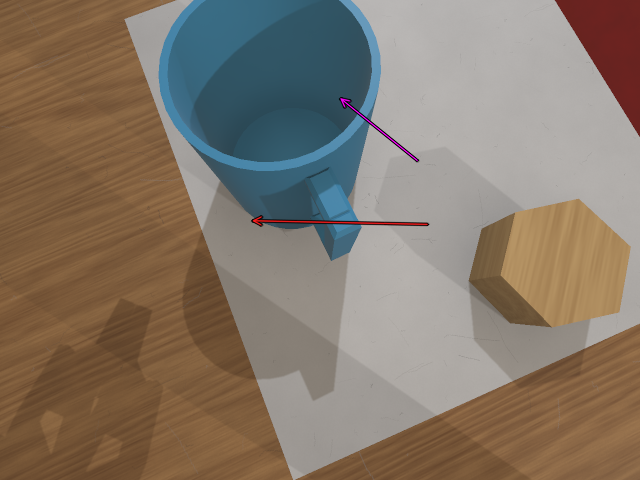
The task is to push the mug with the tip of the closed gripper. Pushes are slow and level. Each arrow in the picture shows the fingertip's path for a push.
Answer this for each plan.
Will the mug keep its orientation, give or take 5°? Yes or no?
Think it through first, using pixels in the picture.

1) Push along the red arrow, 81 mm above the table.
Center of mass: [290, 144]
Path: [427, 224] to [253, 220]
Looking along the push, its line passes 51 mm left of the center of mass.
Pushing on the left turns it clockwise.
Answer: No
